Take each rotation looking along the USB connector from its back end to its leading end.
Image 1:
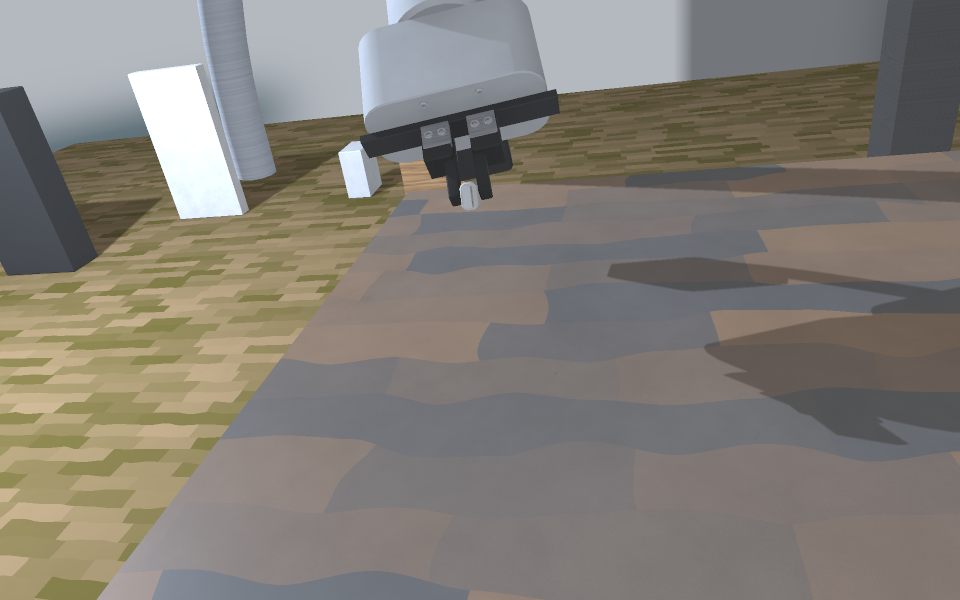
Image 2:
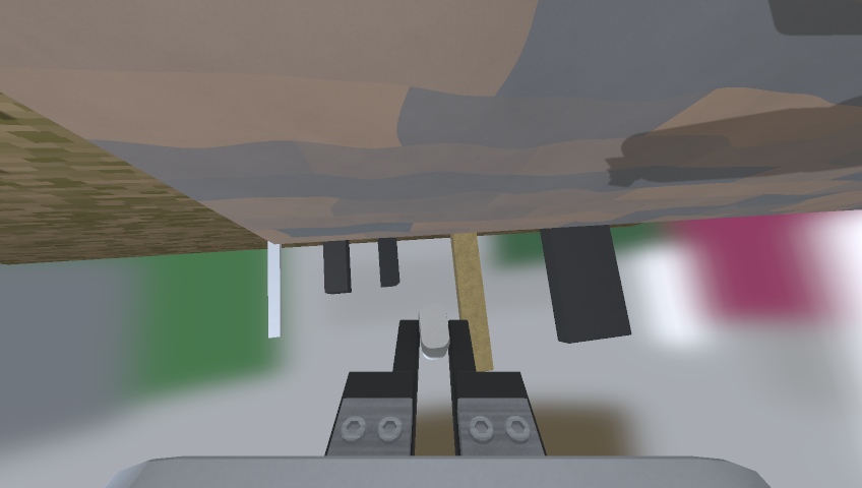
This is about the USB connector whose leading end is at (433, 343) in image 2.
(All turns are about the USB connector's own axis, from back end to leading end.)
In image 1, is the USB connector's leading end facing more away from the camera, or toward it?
Toward
